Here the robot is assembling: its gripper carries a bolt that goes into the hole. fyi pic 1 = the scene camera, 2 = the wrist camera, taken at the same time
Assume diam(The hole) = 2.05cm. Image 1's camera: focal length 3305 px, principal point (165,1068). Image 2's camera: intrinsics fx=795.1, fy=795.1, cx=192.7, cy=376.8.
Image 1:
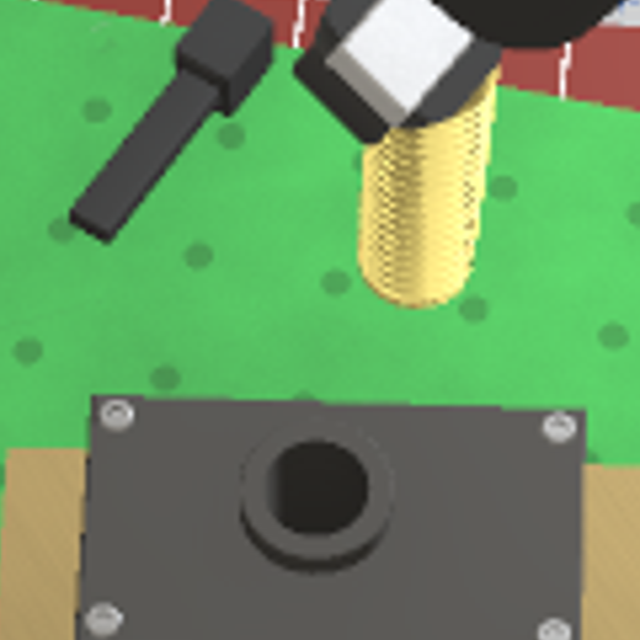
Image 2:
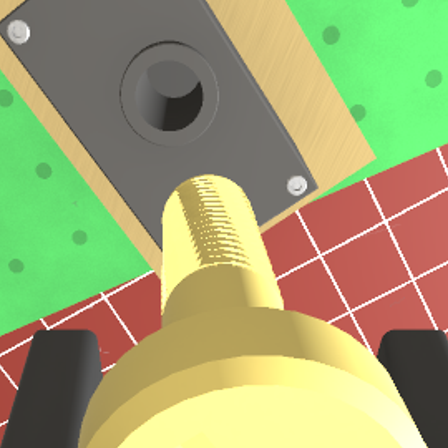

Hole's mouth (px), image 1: (316,488)
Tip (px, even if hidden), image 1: (414,260)
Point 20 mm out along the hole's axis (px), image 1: (316,439)
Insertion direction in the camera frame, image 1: [0.04, 0.29, 0.96]
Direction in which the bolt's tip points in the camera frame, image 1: [0.02, 0.31, 0.95]
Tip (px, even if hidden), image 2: (207,217)
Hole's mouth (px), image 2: (169,96)
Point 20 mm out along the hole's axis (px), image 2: (167,108)
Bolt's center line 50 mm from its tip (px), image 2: (221,310)
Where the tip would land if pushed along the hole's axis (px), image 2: (203,139)
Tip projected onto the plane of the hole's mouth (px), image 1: (401,485)
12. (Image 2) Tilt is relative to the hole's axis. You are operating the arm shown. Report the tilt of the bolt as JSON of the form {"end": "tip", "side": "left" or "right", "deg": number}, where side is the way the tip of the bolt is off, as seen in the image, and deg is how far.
{"end": "tip", "side": "left", "deg": 2}
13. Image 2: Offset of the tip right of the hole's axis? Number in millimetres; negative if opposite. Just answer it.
10.4
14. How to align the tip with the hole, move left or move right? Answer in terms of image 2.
Left
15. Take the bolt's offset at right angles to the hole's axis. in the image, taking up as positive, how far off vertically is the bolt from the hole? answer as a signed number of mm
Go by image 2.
-12.6 mm
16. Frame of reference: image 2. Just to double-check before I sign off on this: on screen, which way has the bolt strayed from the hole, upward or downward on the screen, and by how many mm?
Downward, 12.6 mm
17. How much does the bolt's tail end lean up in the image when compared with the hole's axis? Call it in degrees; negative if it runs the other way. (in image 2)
0
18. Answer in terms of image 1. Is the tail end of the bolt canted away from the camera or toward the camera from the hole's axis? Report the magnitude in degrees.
Away, 1 deg
